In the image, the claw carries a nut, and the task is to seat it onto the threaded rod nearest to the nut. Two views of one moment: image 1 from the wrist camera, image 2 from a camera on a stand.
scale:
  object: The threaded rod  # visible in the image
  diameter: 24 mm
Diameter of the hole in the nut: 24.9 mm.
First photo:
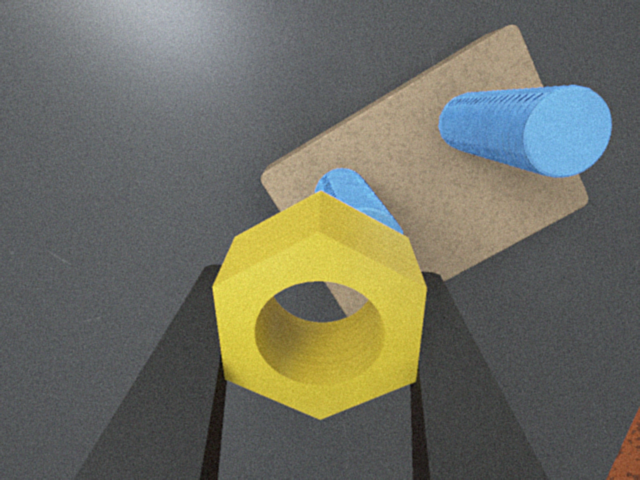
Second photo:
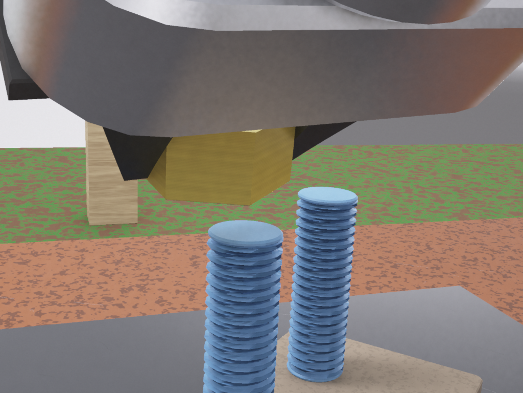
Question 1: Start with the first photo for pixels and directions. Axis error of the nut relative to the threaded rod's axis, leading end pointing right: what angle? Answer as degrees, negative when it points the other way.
5
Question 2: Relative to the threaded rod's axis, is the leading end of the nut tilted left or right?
Right
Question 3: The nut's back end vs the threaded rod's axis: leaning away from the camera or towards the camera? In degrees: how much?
8° away
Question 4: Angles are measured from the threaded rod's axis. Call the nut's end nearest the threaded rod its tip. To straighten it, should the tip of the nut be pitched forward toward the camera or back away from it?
The tip should be pitched back away from the camera.
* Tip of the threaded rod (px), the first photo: [363, 248]
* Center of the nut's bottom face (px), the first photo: [321, 279]
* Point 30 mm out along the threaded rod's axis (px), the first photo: [382, 295]
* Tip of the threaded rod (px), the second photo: [245, 230]
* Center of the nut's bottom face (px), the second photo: [213, 175]
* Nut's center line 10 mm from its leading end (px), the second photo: [215, 143]
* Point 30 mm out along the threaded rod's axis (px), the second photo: [250, 132]
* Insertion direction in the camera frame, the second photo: [-0.05, 0.97, 0.25]
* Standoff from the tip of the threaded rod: 18.2 mm
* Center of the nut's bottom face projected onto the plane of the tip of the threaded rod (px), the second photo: [211, 235]
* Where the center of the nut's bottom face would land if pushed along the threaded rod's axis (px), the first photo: [319, 253]
